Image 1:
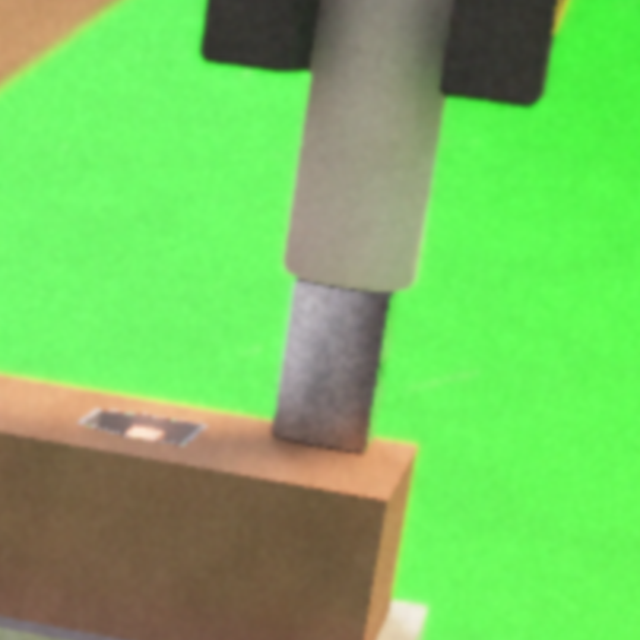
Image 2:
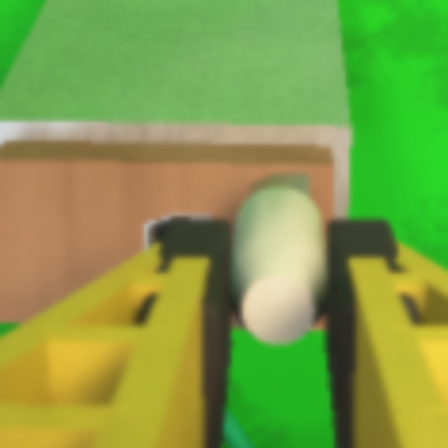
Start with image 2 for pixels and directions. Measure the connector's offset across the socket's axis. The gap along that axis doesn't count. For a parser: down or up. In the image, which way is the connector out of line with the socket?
up

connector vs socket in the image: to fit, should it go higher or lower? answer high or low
low

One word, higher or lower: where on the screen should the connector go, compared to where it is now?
lower

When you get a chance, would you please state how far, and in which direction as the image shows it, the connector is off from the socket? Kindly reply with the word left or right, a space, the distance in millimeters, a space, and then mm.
right 12.8 mm
